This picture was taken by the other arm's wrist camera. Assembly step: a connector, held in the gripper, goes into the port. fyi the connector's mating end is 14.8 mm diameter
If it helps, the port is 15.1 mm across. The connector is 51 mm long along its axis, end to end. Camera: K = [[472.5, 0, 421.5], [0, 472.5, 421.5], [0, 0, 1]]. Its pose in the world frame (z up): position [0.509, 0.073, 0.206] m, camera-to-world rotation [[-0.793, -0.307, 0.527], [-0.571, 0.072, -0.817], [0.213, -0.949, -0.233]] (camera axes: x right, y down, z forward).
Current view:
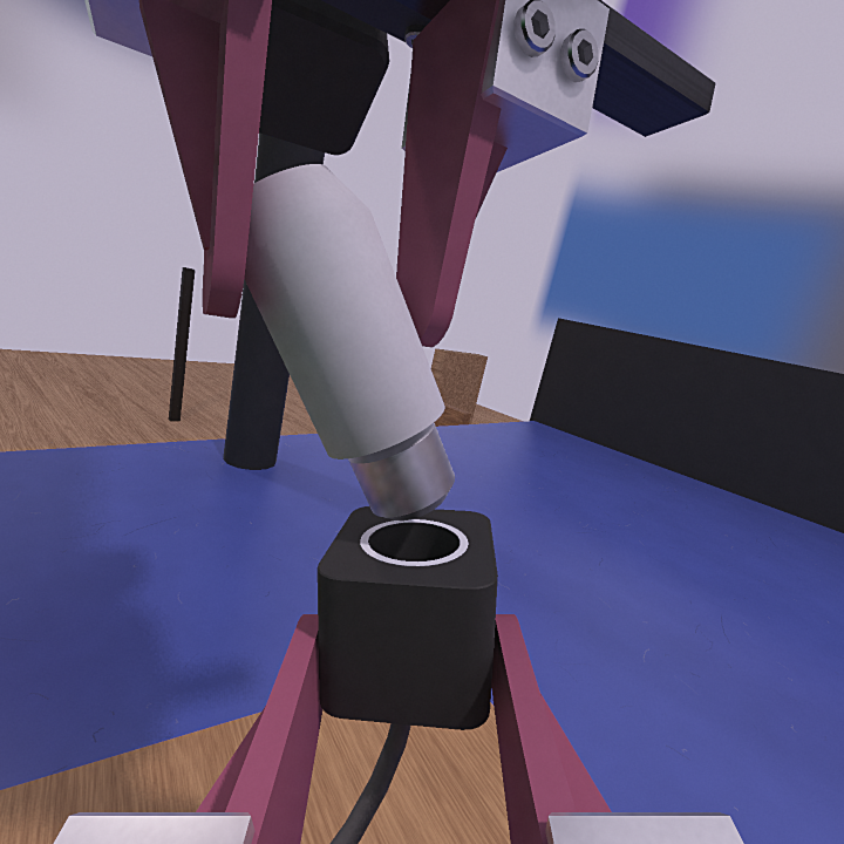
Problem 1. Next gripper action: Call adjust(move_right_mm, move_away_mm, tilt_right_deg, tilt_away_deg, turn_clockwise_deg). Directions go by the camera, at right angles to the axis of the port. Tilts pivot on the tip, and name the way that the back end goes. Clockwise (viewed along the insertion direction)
adjust(-0.4, -2.0, 22, 7, 0)
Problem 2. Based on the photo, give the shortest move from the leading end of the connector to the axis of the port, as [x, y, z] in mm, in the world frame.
[-0.8, 1.9, 0.0]
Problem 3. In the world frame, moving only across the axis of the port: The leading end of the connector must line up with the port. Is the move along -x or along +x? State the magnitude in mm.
1 mm -x
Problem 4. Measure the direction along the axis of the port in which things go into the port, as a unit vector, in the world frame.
[-0.19, -0.06, -0.98]
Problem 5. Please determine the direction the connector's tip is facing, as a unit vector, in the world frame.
[-0.40, -0.37, -0.84]
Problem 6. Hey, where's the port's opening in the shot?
(414, 540)
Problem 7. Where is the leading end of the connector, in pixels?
(417, 502)
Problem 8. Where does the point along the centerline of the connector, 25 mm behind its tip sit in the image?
(358, 363)
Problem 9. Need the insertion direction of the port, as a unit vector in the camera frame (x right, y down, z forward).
[-0.02, 0.98, 0.18]
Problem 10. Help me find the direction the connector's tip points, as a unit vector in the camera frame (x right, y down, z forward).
[0.36, 0.89, 0.29]
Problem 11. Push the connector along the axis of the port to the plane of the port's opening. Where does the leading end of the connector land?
(416, 535)
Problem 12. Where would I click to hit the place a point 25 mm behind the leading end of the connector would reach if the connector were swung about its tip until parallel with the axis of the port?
(421, 350)
